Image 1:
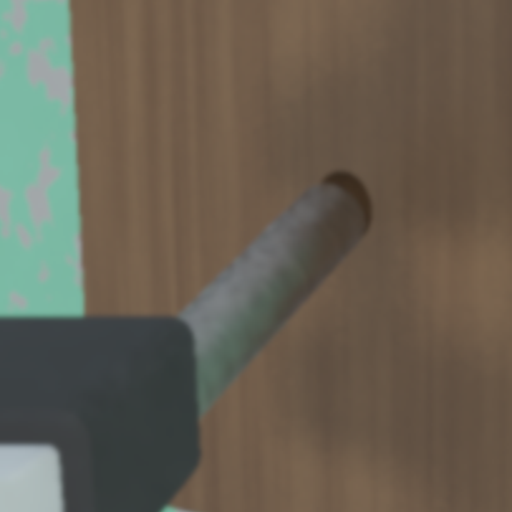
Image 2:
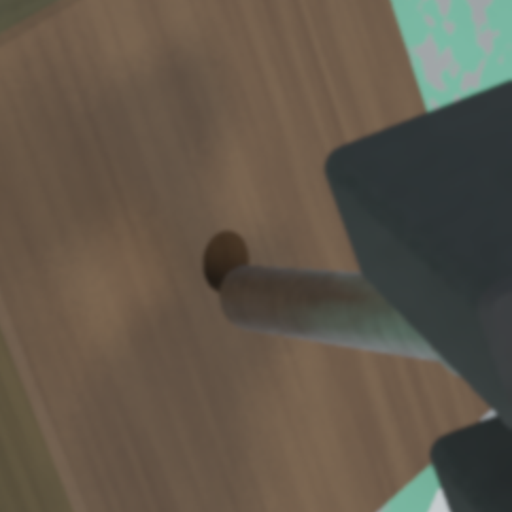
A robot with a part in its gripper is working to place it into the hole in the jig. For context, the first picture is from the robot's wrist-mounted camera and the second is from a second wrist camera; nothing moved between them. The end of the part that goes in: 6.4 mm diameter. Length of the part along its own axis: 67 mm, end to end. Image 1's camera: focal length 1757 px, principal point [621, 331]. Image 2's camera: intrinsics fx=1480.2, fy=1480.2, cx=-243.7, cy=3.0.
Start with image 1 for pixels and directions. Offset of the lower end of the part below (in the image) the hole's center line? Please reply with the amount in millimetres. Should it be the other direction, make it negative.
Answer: +1
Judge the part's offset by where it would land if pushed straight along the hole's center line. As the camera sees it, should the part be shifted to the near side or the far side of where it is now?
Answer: the far side
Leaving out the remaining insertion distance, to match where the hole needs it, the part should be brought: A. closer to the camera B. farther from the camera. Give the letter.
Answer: B
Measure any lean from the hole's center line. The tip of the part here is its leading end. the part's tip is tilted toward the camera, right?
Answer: no
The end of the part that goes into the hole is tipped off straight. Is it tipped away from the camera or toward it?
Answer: away
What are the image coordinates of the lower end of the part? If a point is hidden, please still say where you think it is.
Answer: [330, 218]
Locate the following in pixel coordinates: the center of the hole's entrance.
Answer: [343, 207]
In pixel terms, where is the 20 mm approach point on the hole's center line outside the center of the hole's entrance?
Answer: [185, 239]
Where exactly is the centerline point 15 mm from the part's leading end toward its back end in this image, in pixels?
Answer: [255, 297]
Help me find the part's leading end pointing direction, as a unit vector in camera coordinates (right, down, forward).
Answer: [0.26, -0.47, 0.84]
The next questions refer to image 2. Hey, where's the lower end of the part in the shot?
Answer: [249, 297]
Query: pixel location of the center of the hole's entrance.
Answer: [226, 262]
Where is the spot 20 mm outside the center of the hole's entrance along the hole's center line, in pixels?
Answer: [385, 293]
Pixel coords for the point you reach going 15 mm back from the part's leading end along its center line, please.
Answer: [324, 306]
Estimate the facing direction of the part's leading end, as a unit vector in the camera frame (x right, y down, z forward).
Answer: [-0.12, 0.14, 0.98]
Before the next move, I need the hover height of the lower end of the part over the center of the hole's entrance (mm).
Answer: 7
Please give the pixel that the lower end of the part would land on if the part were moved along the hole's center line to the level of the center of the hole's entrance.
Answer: [199, 286]
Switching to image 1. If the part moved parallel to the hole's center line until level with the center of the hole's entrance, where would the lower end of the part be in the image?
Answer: [381, 207]
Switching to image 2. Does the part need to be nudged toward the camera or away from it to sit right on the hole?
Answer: Away from it
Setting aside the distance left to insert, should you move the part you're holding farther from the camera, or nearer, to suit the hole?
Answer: Farther
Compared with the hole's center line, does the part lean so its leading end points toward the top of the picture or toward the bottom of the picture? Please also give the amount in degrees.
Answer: 3° down
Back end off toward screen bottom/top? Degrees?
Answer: Toward screen top, 3°
